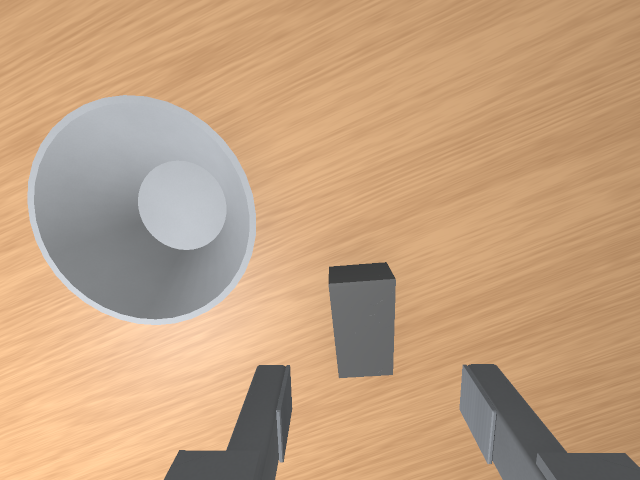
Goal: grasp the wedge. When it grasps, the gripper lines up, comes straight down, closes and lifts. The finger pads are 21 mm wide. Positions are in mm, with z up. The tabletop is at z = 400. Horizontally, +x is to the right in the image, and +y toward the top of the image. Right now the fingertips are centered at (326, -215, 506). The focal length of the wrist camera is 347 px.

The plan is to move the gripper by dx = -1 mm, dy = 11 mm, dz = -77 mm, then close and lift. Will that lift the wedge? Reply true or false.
true

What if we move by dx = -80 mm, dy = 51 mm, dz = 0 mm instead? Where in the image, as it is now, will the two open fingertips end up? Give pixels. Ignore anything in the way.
(82, 265) and (258, 262)

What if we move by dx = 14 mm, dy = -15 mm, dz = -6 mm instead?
(325, 409) and (485, 409)
